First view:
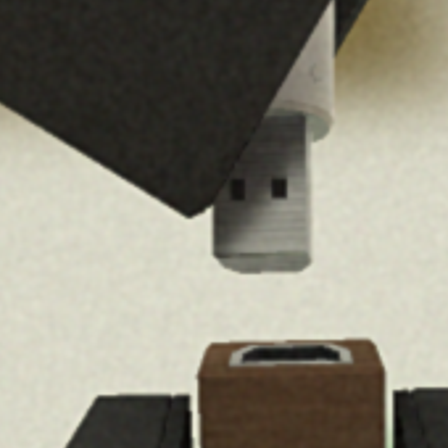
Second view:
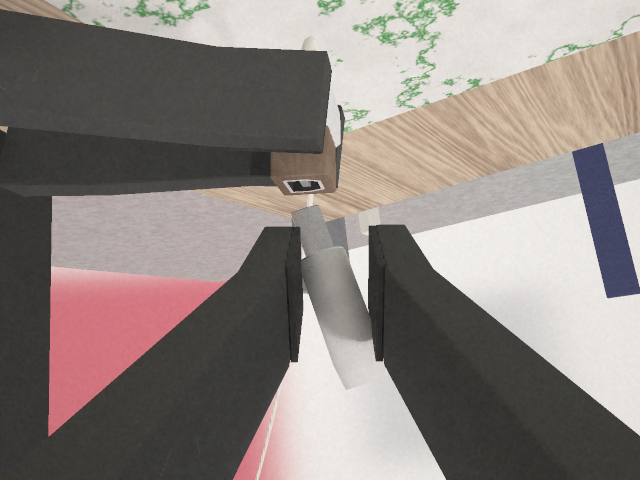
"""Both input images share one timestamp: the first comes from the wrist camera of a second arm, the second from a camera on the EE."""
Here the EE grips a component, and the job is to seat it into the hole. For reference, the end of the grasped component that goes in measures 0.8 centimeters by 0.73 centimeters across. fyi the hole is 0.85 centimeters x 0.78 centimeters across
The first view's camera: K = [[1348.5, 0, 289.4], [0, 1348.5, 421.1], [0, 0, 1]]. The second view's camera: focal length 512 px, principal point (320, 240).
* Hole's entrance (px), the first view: (290, 354)
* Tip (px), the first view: (265, 265)
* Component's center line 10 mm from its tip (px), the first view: (265, 151)
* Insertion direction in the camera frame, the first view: [0.02, 0.97, 0.23]
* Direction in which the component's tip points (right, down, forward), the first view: [0.01, 1.00, -0.10]
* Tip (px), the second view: (305, 212)
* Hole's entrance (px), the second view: (304, 185)
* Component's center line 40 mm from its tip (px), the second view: (360, 364)
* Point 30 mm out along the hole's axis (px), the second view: (305, 300)
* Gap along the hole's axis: 7.8 mm
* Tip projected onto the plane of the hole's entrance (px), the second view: (305, 183)
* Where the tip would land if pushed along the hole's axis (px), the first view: (268, 353)

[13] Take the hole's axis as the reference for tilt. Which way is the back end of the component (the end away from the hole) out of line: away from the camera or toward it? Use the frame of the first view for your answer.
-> Away from the camera

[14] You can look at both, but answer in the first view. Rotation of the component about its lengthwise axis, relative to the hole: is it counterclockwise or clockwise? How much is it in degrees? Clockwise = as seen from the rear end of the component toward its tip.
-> Clockwise, 8 deg

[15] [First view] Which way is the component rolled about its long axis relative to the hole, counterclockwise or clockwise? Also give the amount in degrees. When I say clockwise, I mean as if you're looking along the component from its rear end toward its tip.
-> Clockwise, 8 deg

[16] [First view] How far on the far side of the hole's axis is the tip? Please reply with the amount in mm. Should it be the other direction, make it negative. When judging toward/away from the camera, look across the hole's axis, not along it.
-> 0.6

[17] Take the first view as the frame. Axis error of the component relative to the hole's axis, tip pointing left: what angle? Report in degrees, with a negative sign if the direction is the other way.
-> 1
